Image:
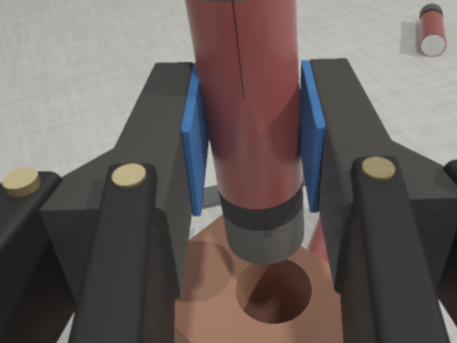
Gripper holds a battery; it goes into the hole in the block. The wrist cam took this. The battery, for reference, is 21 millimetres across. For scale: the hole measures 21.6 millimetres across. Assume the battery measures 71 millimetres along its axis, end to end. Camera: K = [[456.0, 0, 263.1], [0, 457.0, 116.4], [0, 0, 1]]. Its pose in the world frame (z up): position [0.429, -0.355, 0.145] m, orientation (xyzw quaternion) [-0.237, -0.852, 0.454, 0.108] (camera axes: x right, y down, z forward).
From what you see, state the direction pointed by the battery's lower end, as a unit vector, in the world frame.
[-0.04, 0.02, -1.00]

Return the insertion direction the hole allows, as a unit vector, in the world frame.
[0.00, 0.00, -1.00]

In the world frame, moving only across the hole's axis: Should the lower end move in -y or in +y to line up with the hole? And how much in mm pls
+y, 5 mm

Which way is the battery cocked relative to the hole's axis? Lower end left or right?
Right

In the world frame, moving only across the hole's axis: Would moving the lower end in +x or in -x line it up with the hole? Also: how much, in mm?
+x, 1 mm

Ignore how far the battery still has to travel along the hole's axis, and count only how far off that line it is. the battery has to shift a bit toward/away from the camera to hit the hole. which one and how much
toward, 5 mm

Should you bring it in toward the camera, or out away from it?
In toward the camera
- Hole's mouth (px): [273, 288]
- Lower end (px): [265, 233]
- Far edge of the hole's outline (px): [272, 257]
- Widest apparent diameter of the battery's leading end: 78 px
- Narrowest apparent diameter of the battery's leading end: 60 px
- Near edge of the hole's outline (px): [275, 324]
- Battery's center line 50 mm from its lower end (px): [248, 69]
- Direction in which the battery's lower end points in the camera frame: [0.07, 0.82, 0.56]
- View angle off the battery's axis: 42°
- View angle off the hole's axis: 35°
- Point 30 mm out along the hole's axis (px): [271, 212]
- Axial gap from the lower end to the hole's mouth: 17 mm
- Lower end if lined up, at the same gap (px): [272, 247]
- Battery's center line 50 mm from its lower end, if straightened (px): [258, 69]
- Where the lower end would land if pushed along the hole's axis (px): [267, 273]
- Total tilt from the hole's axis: 3°
